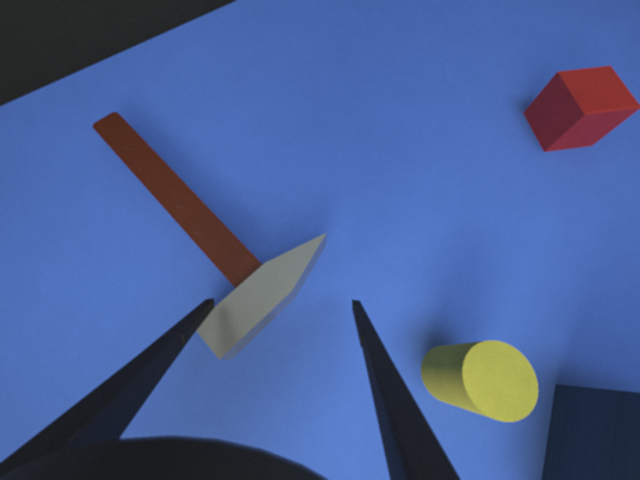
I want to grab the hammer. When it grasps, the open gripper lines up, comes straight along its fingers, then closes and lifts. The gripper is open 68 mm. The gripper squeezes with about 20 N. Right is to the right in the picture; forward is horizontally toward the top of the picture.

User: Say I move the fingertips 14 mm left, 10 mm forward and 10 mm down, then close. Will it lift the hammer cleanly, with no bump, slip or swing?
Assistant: No.

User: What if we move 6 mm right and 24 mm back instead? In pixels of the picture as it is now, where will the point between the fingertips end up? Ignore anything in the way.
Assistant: [294, 355]

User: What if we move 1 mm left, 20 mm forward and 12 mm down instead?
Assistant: [286, 271]
